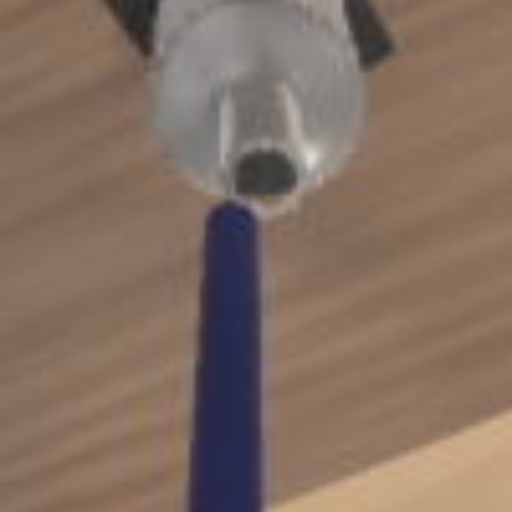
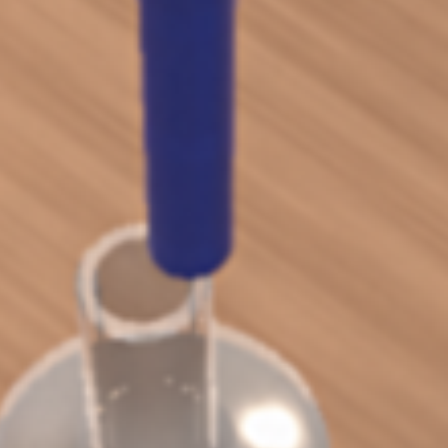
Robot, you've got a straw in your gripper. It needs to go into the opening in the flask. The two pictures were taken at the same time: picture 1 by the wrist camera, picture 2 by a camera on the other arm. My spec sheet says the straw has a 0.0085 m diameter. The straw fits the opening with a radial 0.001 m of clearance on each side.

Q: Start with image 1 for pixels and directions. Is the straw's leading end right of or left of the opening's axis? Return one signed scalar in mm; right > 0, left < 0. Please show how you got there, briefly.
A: Tip at (231, 225), opening at (264, 177)
Gap along the axis ≈ 11.6 mm
Pushed straight in, it lands at (230, 197)
Its miss has a component of 35.1 px left
Scale that way ≈ 6.2 px/mm
Offset = 35.1 / 6.2 = 5.7 mm
Answer: -5.7
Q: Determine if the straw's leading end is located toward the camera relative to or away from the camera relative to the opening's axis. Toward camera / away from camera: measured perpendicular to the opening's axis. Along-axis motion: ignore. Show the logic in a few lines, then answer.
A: Image 1: tip at (231, 225), opening at (264, 177)
Image 2: tip at (190, 243), opening at (142, 279)
Let g be the gap along the axis, d the offset away from image 1's camera, and s the offset to the right in image 1
s ≈ -5.7 mm
In image 1 it looks 6.9 mm out along the axis: 0.37 g + 0.93 d + 0.03 s = 6.9
In image 2 it looks 3.1 mm out along the axis: 0.56 g + 0.31 d + 0.77 s = 3.1
Solving: g = 11.8 mm, d = 2.9 mm
Answer: away
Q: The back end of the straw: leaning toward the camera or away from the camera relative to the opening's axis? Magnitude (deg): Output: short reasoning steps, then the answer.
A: If it were straight, the straw would be seen about 24° from end-on
It's seen about 24° from end-on
Its back end leans 24 - 24 = 0°
Answer: 0 degrees
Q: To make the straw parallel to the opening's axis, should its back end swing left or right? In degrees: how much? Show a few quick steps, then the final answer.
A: Tip at (231, 225)
50 mm back along its center line: (228, 388)
If it were straight, that would be at (238, 385)
The difference has a component of 10.4 px left
At about 7.98 px/mm, that's 10.4 / 7.98 = 1.3 mm
Its back end leans asin(1.3 / 50) = 1° that way, so its tip points right
Answer: 1 degree right
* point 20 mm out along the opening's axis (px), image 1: (269, 227)
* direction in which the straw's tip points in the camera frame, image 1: [0.03, -0.43, 0.90]
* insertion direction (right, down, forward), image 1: [0.00, -0.42, 0.91]
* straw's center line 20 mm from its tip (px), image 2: (188, 119)
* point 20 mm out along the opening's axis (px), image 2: (134, 161)
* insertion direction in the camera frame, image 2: [0.12, 0.37, 0.92]
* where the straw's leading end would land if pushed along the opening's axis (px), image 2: (193, 309)
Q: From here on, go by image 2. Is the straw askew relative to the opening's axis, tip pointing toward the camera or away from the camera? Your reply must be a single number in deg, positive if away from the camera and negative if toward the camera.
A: 1
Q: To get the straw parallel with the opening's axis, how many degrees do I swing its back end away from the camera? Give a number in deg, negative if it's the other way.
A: 1
